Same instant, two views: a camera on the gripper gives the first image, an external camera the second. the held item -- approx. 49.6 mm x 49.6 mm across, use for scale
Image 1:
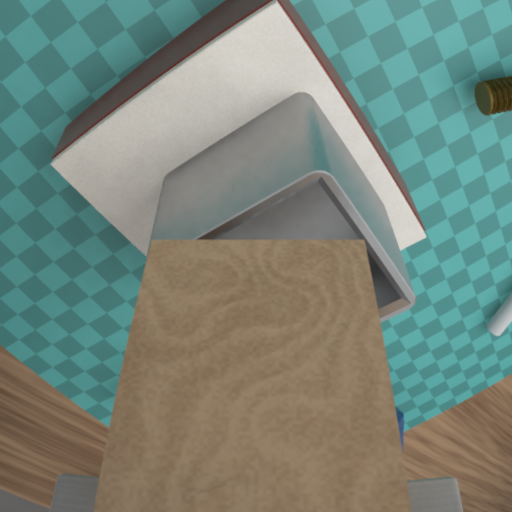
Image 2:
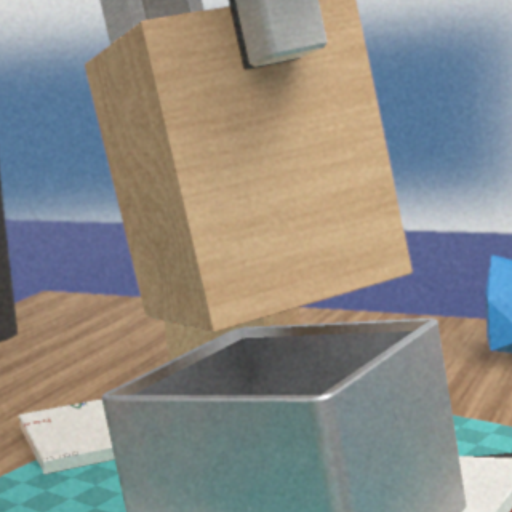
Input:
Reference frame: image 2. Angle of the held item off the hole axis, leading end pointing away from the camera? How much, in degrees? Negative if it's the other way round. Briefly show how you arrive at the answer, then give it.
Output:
If it were straight, the held item would be seen about 80° from end-on
It's seen about 82° from end-on
Its rear end leans 82 - 80 = 2° away from the camera, so its leading end points towards the camera
Answer: -2
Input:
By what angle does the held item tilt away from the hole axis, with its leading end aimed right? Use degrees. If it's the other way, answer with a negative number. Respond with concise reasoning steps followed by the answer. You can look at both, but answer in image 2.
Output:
Leading end at (270, 296)
50 mm back along its center line: (224, 91)
If it were straight, that would be at (232, 89)
The difference has a component of 8.2 px left
At about 4.27 px/mm, that's 8.2 / 4.27 = 1.9 mm
Its rear end leans asin(1.9 / 50) = 2° that way, so its leading end points right
Answer: 2
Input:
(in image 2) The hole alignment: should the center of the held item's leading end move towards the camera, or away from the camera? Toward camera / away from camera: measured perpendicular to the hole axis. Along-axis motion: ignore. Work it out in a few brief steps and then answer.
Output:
Image 2: leading end at (270, 296), hole at (273, 356)
Image 1: leading end at (259, 310), hole at (286, 290)
Let g be the gap along the axis, d the offset away from image 2's camera, and s the offset to the right in image 2
s ≈ 2.1 mm
In image 2 it looks 14.4 mm out along the axis: 0.97 g + 0.23 d = 14.4
In image 1 it looks -7.5 mm across the axis (right is positive): -0.89 d + 0.46 s = -7.5
Solving: g = 12.6 mm, d = 9.5 mm
Answer: towards
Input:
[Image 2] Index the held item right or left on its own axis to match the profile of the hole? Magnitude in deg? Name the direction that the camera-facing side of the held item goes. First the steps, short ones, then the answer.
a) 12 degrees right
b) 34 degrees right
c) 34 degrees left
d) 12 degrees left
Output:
Across its leading end, its midline runs from (176, 323) to (358, 270)
Matched to the hole, that would run from (213, 323) to (319, 273)
So it's rolled about 34° left
Answer: b
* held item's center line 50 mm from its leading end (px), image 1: (256, 490)
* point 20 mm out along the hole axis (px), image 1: (290, 345)
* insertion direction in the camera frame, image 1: [-0.04, -0.62, 0.78]
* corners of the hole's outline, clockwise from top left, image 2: (119, 392), (241, 330), (419, 322), (316, 392)
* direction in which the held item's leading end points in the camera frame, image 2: [0.22, 0.97, 0.13]
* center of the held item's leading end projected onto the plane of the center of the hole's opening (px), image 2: (280, 346)
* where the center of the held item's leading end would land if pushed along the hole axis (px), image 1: (258, 277)
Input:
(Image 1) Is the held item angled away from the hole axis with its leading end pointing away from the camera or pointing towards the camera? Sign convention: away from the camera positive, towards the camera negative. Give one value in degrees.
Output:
-1
